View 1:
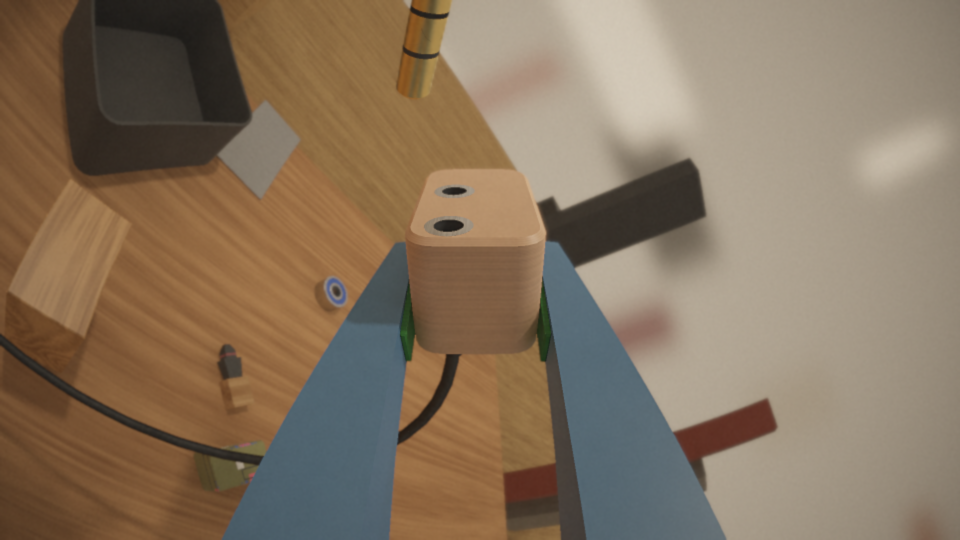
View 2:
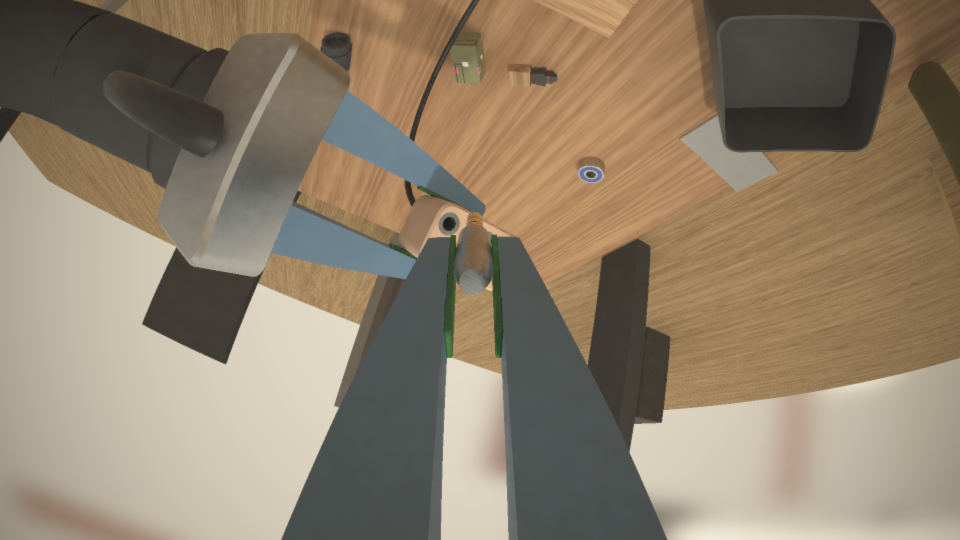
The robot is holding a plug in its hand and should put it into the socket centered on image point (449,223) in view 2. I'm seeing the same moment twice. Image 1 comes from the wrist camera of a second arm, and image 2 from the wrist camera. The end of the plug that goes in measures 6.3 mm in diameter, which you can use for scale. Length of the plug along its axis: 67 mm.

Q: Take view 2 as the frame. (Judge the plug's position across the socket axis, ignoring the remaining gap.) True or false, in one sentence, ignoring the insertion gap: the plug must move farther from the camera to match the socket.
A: True, it must move farther from the camera.
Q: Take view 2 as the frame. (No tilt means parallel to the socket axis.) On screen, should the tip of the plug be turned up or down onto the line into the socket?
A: down
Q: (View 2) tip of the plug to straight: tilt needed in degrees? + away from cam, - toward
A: -27°
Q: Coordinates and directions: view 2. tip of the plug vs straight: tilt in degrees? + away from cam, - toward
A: +27°
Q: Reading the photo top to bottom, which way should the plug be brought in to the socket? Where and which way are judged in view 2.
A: Toward the bottom
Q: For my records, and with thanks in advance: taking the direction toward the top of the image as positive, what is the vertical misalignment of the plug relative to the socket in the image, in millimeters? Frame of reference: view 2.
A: +6 mm
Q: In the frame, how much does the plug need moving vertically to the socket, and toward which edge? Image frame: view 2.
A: 6 mm, toward the bottom edge
